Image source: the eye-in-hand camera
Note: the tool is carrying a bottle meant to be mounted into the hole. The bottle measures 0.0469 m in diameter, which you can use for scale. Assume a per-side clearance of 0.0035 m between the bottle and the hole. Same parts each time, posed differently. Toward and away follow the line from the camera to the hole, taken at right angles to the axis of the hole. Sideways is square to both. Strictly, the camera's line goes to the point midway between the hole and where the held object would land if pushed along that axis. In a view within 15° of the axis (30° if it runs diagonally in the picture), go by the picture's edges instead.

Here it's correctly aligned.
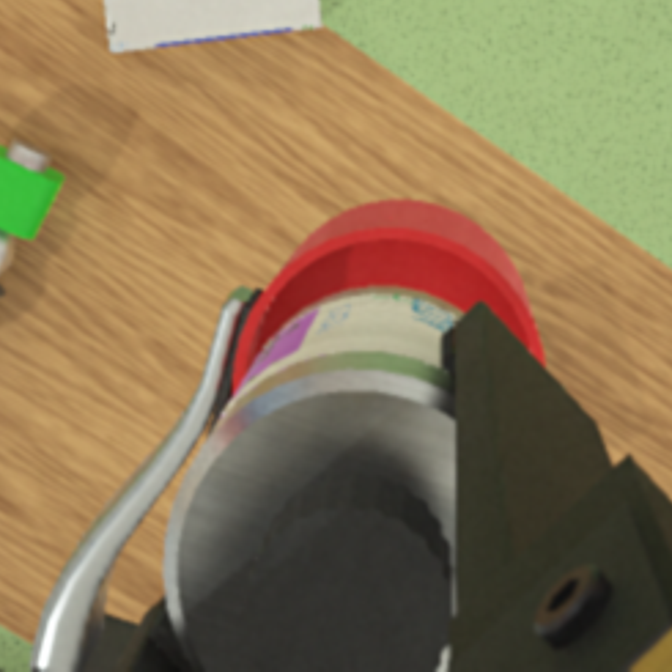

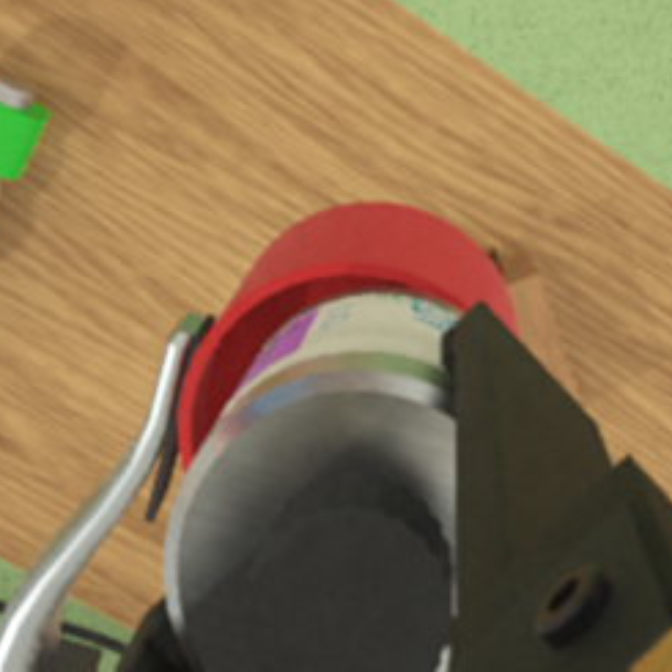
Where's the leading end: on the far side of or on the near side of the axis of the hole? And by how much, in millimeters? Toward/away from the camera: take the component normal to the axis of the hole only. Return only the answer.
near side, 3.2 mm
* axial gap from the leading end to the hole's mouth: 2.3 mm

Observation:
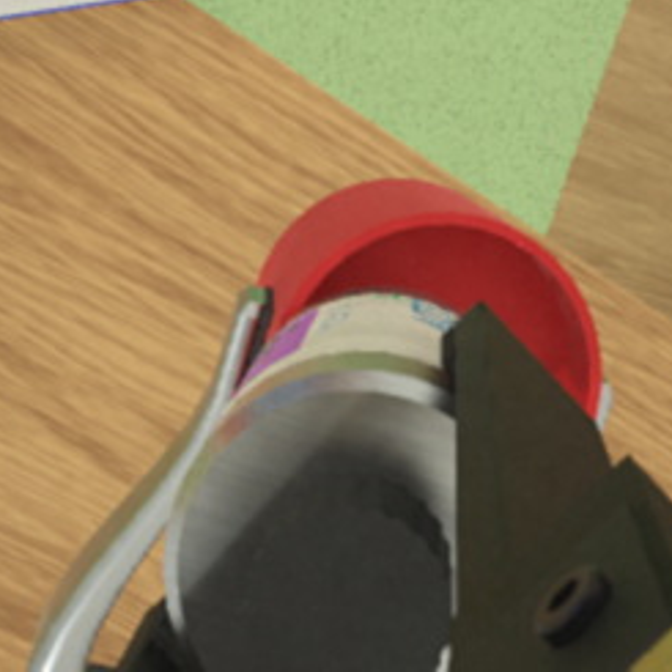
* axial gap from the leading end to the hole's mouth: 4.9 mm

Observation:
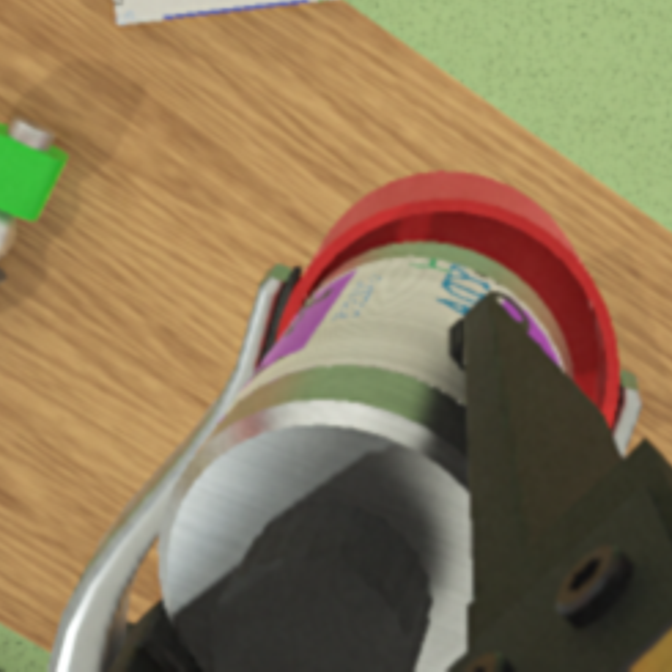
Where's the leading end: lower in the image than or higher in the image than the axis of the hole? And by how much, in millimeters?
higher, 0.8 mm
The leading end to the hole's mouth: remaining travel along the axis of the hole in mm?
Can't tell exactly from nearly end-on: roughly 0 to 13 mm. A look from the side would settle it.

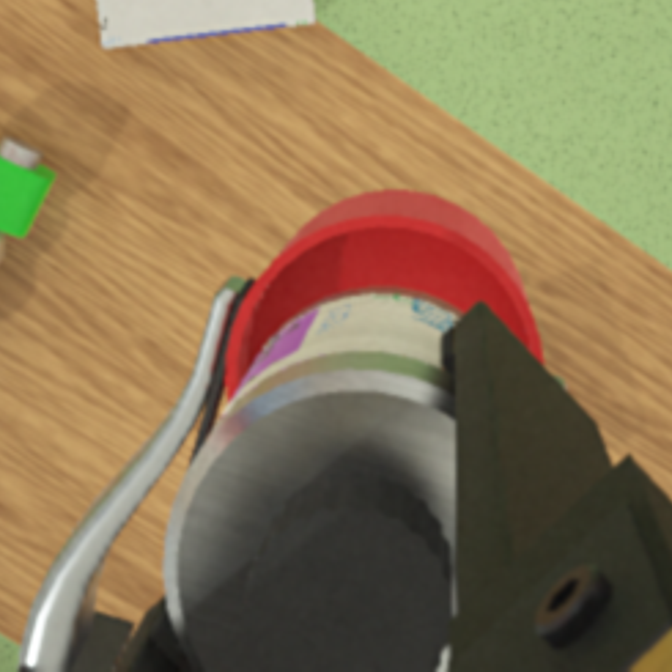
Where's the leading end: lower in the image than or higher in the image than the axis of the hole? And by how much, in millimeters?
lower, 2.9 mm
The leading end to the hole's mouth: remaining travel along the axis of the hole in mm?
Can't tell exactly from nearly end-on: roughly 5 to 32 mm. A look from the side would settle it.

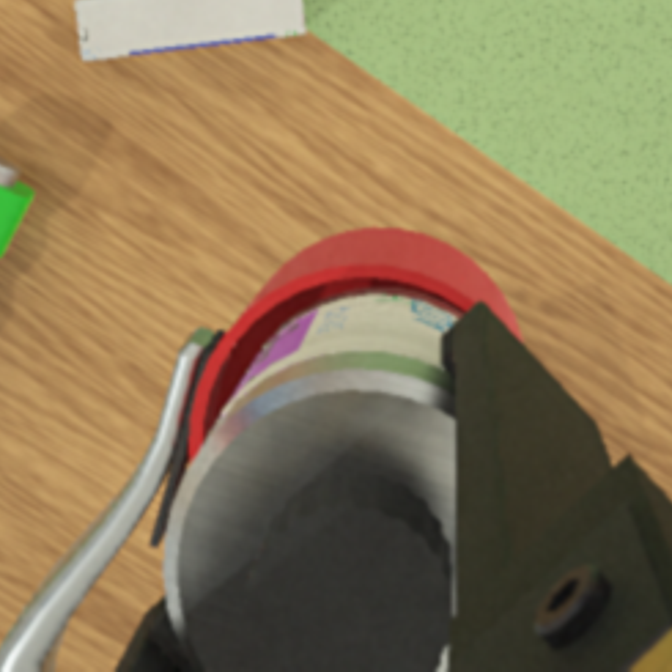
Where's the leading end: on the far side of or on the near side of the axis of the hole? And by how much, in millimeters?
near side, 2.6 mm
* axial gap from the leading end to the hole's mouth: 0.2 mm

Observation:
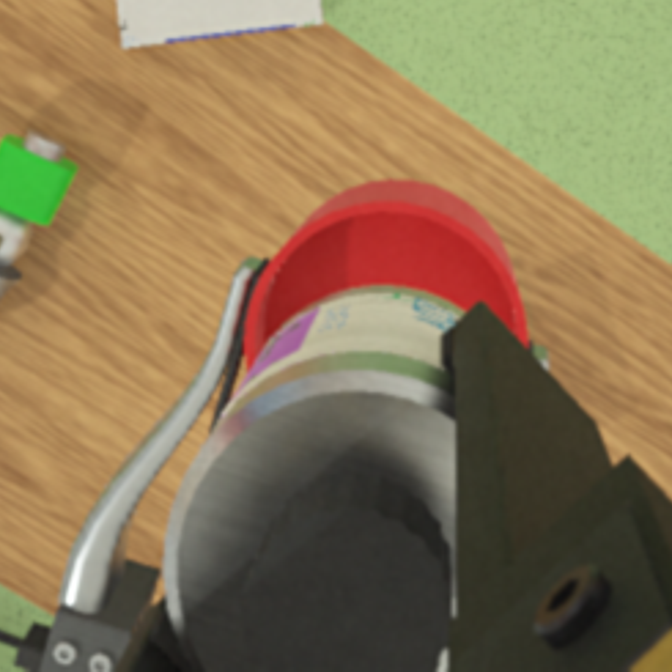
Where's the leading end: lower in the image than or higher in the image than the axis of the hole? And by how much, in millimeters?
lower, 1.6 mm
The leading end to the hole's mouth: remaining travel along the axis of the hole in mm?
Can't tell exactly from nearly end-on: roughly 34 to 63 mm. A look from the side would settle it.

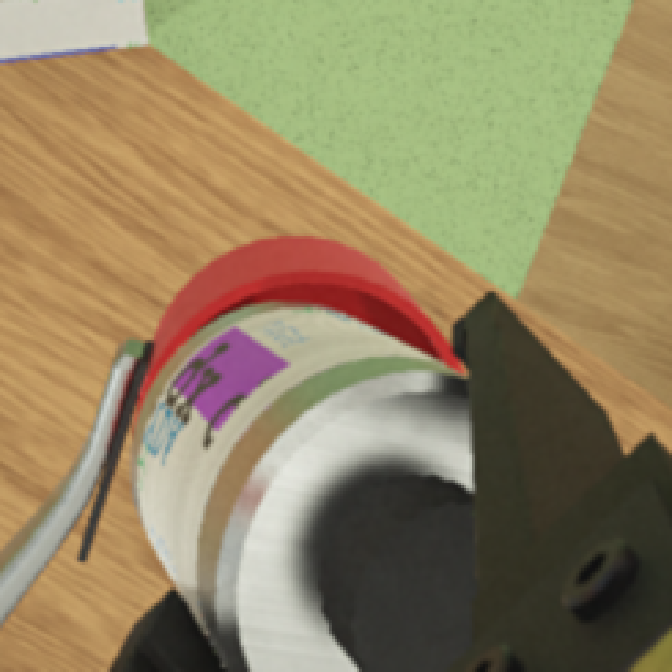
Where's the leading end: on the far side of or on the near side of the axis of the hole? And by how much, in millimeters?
near side, 3.5 mm
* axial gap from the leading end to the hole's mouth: 8.5 mm
